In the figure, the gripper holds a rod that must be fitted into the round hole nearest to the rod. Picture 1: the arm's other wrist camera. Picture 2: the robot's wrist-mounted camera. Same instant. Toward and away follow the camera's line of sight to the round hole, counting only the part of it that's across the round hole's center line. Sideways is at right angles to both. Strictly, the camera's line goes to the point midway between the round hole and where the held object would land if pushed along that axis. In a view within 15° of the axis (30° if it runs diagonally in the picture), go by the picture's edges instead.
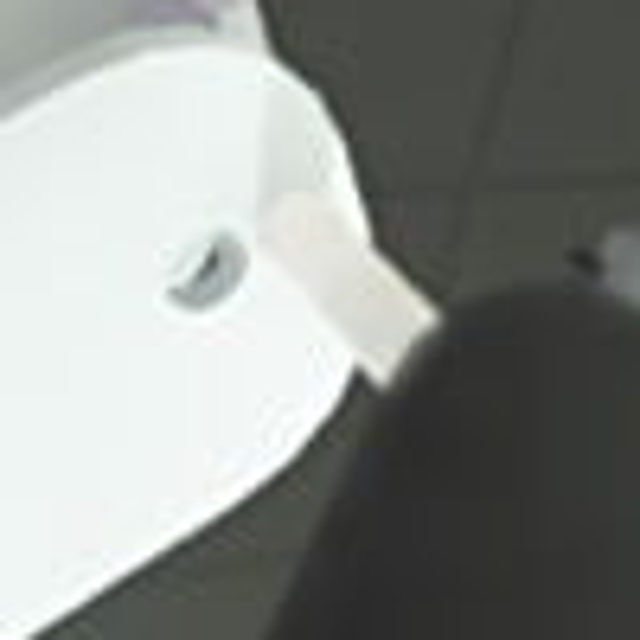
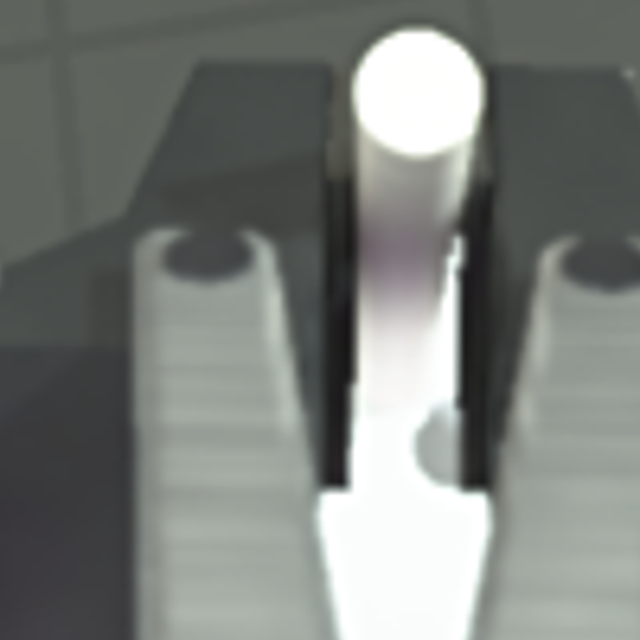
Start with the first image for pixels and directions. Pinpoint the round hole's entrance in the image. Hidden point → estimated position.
(207, 272)
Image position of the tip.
(292, 225)
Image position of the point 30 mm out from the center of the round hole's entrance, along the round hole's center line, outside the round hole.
(435, 511)
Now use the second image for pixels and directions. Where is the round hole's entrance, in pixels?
(454, 443)
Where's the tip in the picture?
(394, 366)
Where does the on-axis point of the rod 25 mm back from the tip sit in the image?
(401, 288)
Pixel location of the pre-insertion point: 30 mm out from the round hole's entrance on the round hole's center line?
(447, 367)
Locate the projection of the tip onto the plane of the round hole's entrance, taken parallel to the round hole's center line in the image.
(395, 367)
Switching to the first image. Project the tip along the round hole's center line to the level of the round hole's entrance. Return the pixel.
(290, 223)
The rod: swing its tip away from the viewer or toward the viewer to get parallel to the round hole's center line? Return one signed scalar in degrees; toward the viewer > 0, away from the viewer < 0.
-3
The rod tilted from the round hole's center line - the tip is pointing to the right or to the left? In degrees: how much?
2° right
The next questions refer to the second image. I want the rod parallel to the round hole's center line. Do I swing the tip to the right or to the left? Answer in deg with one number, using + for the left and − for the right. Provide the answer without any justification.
-3
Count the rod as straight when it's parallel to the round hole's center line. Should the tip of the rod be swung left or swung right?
It should be swung right.
